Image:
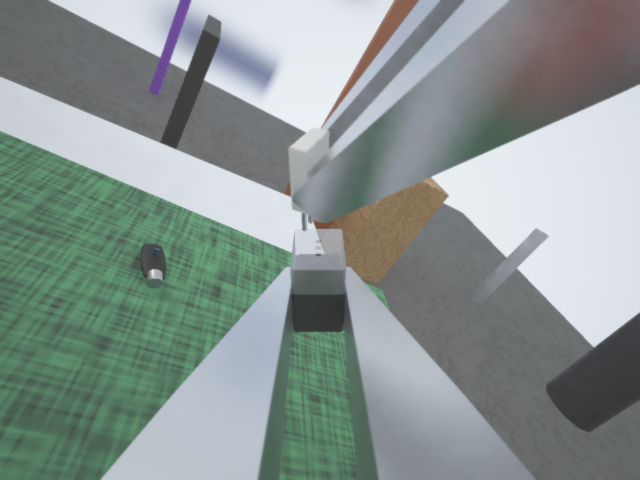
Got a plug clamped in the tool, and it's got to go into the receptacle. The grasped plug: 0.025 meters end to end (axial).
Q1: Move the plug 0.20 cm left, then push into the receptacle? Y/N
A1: No. That move goes the wrong way. Swing the plug's tail end 12° to the far side, pivoting on its tip. Turn it 28° counterclockwise, as seen from its tail end. Shift the plug 0.20 cm right. Then push it straight in.
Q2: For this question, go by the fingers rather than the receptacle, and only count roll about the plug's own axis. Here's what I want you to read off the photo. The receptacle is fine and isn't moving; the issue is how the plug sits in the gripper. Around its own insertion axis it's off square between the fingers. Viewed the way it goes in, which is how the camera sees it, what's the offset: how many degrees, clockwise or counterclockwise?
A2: 27 degrees clockwise
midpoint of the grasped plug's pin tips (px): (310, 222)
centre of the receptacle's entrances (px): (318, 247)
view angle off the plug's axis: 50°
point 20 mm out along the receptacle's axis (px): (318, 182)
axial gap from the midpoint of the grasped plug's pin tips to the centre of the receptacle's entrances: 0.82 cm
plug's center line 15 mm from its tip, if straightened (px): (310, 170)
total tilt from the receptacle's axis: 12°
